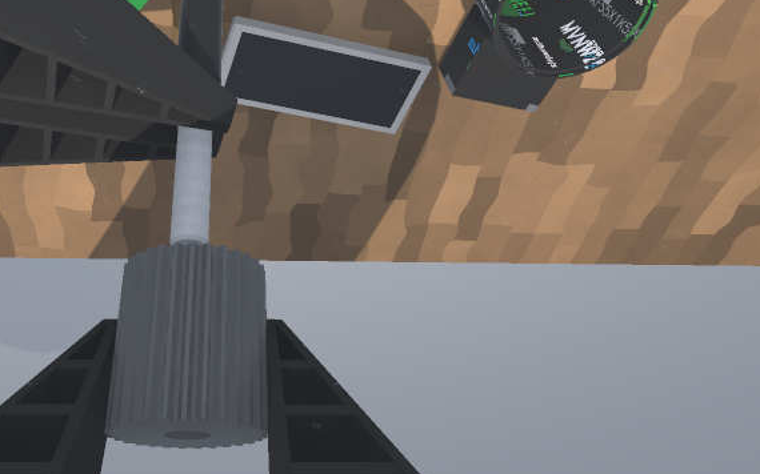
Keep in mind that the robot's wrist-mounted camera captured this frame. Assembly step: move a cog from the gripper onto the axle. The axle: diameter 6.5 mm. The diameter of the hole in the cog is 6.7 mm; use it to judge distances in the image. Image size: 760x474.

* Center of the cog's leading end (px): x=194, y=271
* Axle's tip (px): x=188, y=245
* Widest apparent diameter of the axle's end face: 32 px
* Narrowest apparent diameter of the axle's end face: 13 px
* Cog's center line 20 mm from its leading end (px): x=188, y=408
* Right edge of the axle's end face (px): x=204, y=246
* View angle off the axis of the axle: 66.3°
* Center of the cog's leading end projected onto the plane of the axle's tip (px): x=196, y=245
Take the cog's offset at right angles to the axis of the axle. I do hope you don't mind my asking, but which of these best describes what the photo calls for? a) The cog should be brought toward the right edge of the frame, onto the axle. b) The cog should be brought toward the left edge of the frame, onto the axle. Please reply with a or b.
b
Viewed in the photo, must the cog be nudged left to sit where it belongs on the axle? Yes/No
Yes
